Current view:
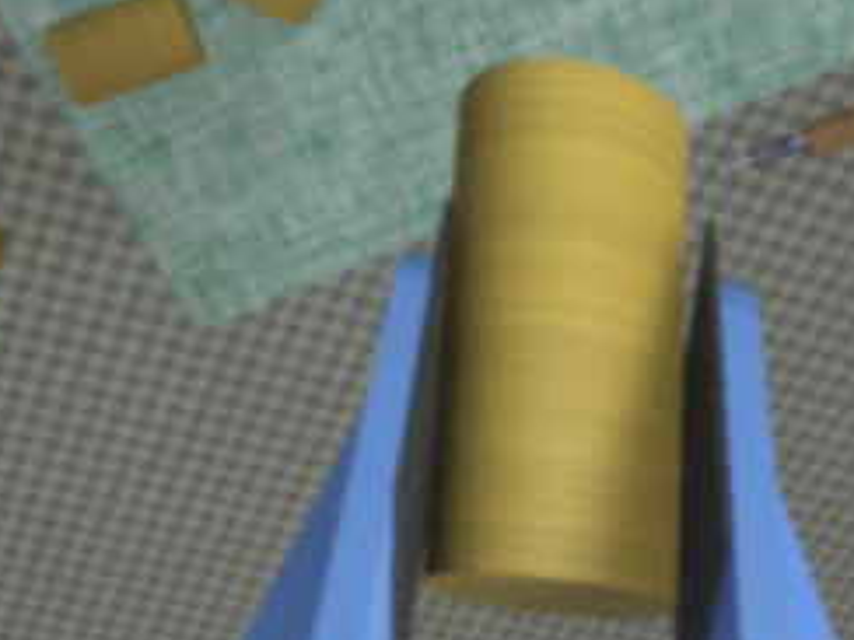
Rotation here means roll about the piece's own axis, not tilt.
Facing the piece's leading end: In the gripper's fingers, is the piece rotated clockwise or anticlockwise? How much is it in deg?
17° clockwise
